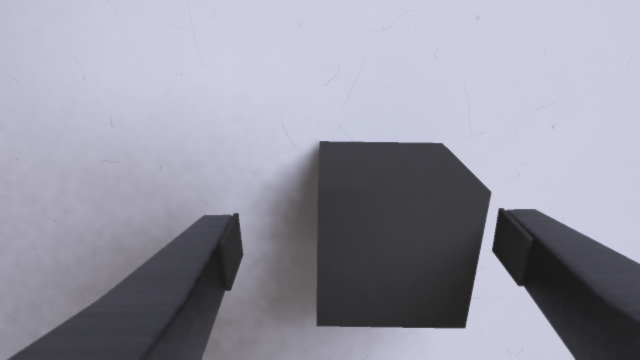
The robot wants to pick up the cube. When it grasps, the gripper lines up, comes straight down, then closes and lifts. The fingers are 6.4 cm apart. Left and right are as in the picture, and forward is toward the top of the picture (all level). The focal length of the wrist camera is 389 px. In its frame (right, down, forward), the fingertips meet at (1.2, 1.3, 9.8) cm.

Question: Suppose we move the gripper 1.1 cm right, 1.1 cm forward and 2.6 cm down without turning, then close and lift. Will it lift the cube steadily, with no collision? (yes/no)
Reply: yes
